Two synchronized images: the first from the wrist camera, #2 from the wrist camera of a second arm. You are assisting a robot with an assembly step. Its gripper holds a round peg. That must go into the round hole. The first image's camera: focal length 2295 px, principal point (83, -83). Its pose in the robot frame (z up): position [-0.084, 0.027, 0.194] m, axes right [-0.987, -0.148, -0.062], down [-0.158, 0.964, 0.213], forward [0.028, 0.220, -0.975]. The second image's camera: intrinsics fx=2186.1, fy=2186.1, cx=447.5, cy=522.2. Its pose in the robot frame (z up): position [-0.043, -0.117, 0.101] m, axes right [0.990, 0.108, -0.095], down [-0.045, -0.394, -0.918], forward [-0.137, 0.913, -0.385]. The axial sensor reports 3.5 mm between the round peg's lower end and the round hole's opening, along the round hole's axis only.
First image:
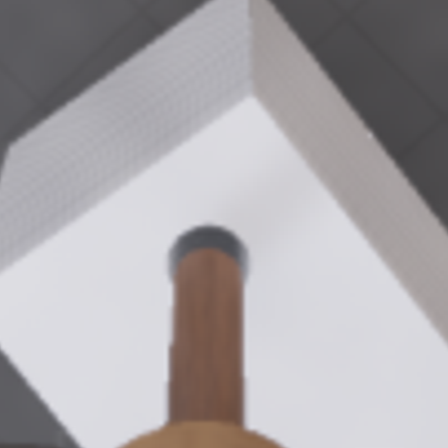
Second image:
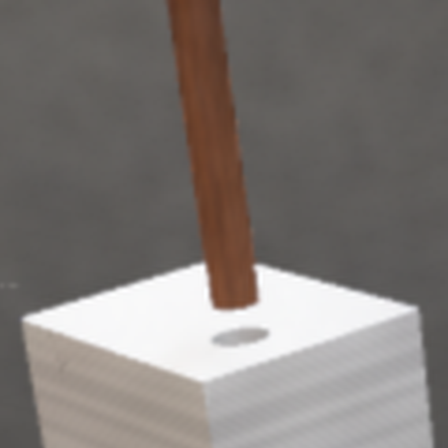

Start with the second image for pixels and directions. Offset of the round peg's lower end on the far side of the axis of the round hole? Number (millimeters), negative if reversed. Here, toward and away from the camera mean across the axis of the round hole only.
-0.1
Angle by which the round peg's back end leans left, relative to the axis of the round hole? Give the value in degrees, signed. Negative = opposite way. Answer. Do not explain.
0
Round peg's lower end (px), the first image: (208, 281)
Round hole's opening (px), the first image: (208, 264)
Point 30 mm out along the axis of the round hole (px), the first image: (204, 446)
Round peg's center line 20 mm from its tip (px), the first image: (206, 399)
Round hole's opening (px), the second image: (240, 336)
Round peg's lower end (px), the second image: (235, 303)
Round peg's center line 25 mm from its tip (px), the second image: (200, 50)
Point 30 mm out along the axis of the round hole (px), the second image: (198, 33)
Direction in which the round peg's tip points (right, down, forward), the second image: [0.10, 0.92, 0.39]
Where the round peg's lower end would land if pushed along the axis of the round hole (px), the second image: (240, 336)
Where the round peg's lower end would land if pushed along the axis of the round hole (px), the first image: (208, 264)
